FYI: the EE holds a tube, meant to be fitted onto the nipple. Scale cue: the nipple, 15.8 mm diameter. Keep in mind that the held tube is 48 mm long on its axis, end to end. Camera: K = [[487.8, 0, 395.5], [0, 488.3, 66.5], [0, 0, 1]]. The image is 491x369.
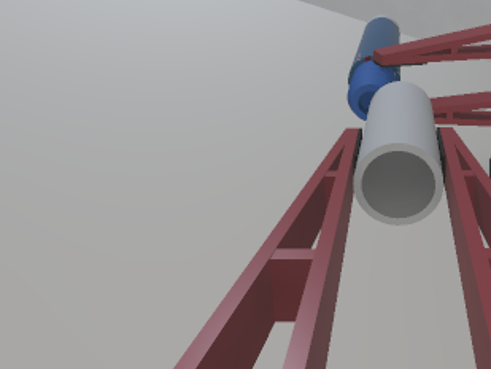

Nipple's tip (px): [370, 103]
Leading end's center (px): [400, 111]
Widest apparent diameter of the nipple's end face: 39 px
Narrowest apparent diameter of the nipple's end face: 37 px
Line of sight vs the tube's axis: 20 deg
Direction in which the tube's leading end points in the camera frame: [0.02, -0.25, 0.97]
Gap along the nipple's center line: 0.3 mm
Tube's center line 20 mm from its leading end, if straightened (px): [401, 136]
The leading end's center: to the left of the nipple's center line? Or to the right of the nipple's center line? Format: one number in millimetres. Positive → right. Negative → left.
9.6
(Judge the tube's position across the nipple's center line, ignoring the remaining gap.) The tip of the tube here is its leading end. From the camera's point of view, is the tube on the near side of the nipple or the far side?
The far side.
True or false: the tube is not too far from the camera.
False
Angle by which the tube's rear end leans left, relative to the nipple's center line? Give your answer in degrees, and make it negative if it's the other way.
1
